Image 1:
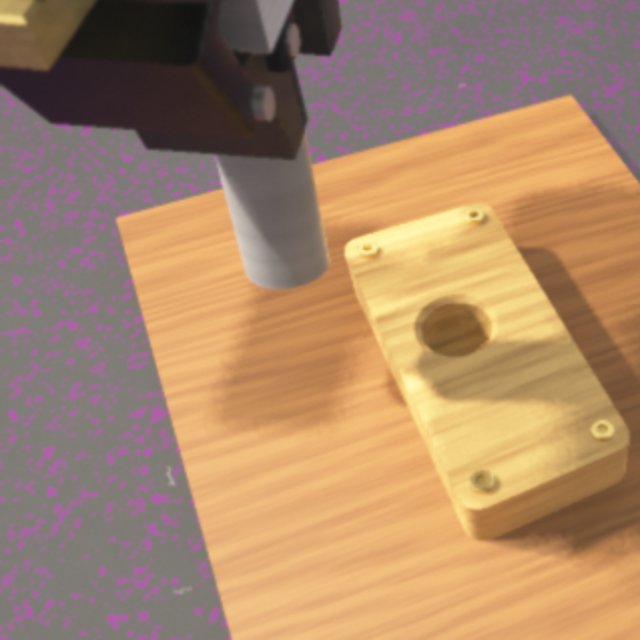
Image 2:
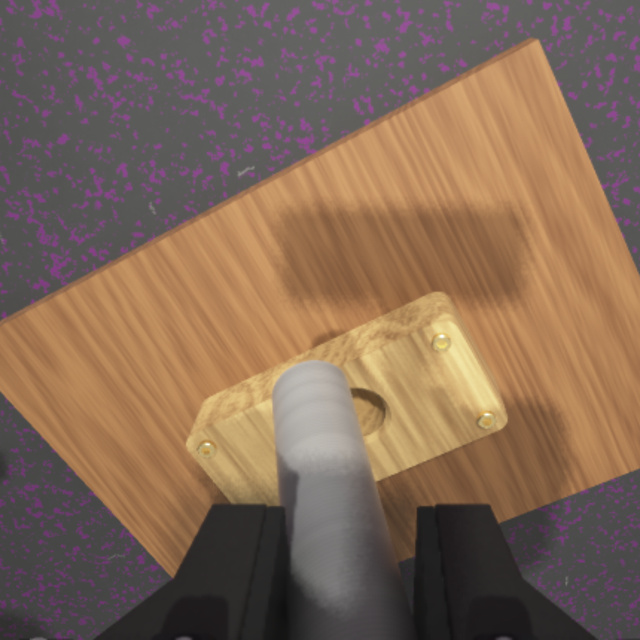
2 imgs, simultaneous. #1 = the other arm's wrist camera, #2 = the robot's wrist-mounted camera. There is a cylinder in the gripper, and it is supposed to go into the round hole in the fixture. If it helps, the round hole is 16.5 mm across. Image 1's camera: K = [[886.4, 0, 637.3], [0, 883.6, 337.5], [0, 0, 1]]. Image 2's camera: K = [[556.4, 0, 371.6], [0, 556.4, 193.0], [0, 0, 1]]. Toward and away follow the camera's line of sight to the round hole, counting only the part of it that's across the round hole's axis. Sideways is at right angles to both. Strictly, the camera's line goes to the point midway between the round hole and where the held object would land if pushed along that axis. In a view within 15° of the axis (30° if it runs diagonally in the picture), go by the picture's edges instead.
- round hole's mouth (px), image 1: (456, 325)
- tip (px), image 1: (288, 265)
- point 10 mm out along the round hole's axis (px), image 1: (452, 297)
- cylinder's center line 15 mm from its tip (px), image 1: (273, 201)
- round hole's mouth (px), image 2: (355, 416)
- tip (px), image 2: (310, 393)
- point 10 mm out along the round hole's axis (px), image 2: (354, 444)
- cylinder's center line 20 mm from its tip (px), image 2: (323, 468)
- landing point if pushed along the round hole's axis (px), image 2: (322, 320)
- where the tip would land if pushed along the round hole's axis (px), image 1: (317, 348)
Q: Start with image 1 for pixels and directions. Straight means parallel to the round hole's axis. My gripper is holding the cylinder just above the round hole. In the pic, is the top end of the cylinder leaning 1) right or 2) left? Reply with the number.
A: 1
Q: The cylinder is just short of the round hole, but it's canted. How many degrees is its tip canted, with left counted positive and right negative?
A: +4°
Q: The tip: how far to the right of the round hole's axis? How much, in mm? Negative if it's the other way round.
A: -31.1
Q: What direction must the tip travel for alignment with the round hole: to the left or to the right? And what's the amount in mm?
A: right, 31.1 mm
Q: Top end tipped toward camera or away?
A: away
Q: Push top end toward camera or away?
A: toward
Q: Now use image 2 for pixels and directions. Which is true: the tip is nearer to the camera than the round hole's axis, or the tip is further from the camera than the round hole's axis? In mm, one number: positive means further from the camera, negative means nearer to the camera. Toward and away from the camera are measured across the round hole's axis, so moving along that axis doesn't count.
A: -29.2
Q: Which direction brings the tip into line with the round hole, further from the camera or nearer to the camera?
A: further
